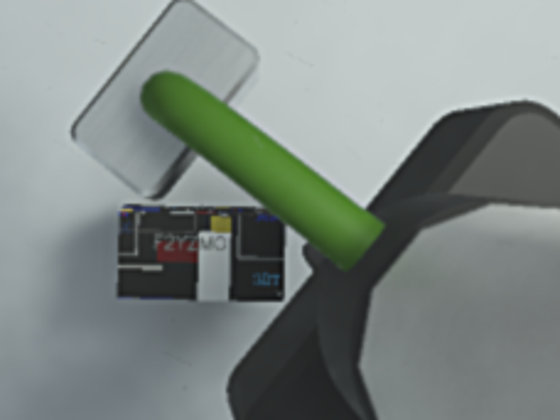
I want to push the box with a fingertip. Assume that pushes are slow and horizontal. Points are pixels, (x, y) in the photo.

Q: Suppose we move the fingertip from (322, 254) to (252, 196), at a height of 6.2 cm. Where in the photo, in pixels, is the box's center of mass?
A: (197, 248)

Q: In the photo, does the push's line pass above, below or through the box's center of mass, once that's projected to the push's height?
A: Above it

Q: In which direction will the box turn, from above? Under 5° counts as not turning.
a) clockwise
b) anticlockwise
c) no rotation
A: b
